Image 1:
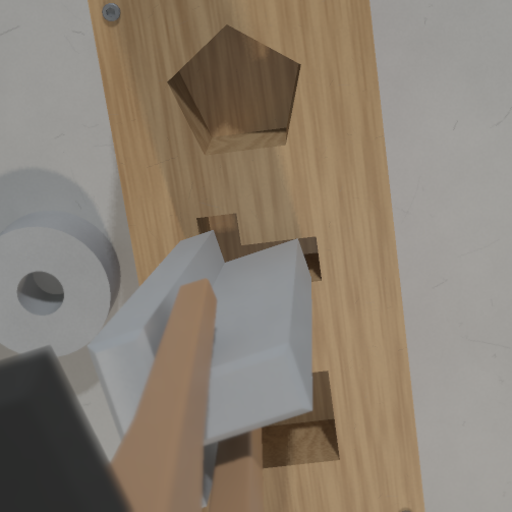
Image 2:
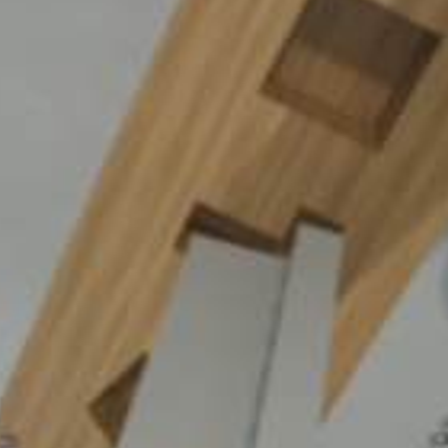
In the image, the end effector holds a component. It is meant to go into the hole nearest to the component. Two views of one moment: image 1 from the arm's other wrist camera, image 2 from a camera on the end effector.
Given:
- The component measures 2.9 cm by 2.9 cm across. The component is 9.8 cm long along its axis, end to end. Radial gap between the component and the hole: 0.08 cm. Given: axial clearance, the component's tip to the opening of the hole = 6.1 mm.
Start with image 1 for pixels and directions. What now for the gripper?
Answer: Tilt the component's rear end 2° right and 9° to the far side, pivoting on its tip. Turn it 12° clockwise, as seen from its rear end. Shift the component 0.23 cm right and 0.06 cm to the near side. Then slide it straight in.

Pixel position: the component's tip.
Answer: (251,274)

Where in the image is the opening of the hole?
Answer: (261,265)

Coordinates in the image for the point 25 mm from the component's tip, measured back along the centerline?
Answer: (244,296)

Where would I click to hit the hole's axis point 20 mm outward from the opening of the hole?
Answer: (259,294)

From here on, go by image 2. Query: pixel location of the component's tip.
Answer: (256,271)

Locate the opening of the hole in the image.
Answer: (248,255)

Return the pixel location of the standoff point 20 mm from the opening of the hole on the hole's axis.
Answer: (242,294)

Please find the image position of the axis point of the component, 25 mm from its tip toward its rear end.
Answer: (239,340)

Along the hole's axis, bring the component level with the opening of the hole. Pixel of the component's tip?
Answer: (258,260)

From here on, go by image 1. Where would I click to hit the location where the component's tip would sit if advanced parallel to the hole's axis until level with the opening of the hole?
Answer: (253,266)

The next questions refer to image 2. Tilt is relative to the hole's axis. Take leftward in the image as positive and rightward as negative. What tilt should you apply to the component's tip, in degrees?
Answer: 3°
